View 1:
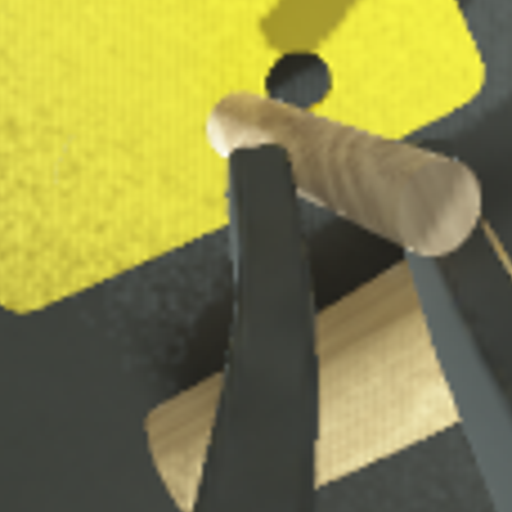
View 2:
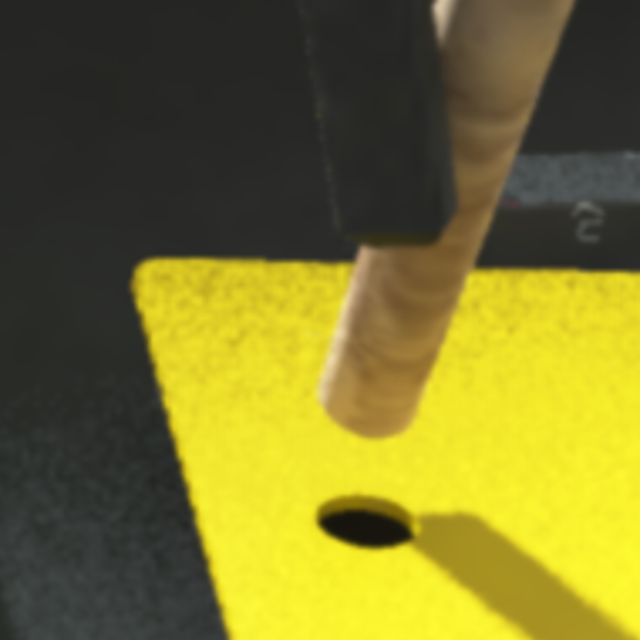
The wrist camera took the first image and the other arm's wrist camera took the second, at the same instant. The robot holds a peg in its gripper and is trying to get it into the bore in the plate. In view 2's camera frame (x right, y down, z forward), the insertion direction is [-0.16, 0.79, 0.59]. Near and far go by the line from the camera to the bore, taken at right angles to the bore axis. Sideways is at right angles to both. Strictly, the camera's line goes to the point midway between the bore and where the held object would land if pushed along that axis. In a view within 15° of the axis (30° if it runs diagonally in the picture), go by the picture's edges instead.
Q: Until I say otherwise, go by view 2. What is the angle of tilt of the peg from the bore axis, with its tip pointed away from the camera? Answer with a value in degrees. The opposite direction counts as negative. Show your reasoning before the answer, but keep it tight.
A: If it were straight, the peg would be seen about 63° from end-on
It's seen about 44° from end-on
Its back end leans 63 - 44 = 19° toward the camera, so its tip points away from the camera
Answer: 19
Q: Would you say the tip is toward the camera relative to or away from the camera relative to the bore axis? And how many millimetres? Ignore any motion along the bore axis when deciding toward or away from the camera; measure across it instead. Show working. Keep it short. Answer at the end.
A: View 2: tip at (367, 400), bore at (367, 521)
View 1: tip at (240, 125), bore at (299, 83)
Let g be the gap along the axis, d the offset away from view 2's camera, and s the offset to the right in view 2
s ≈ -1.4 mm
In view 2 it looks 12.0 mm out along the axis: 0.86 g + 0.52 d = 12.0
In view 1 it looks -10.2 mm across the axis (right is positive): -0.98 d + 0.22 s = -10.2
Solving: g = 7.9 mm, d = 10.1 mm
Answer: 10.1 mm away
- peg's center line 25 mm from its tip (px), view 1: (316, 157)
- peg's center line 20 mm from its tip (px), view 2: (417, 255)
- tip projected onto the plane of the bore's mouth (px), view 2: (359, 468)
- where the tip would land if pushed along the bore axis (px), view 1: (234, 105)
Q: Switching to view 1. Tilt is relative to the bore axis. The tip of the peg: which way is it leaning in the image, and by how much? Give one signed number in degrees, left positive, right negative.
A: 20°
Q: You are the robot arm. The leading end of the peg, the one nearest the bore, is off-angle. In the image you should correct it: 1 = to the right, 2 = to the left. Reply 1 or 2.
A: 1
